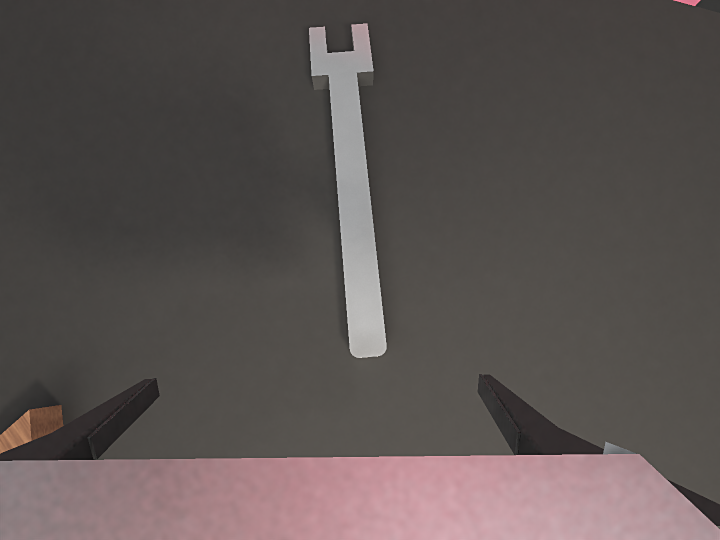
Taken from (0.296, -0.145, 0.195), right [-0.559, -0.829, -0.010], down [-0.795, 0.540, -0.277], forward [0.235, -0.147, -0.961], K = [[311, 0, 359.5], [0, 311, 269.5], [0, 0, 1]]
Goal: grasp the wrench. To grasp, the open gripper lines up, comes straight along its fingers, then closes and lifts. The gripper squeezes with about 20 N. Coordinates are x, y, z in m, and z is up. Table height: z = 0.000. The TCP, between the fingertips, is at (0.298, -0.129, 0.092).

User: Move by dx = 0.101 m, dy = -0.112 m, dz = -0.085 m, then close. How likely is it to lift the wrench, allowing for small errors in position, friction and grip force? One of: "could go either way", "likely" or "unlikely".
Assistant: likely

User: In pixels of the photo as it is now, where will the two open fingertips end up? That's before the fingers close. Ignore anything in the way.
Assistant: (322, 155) and (464, 152)
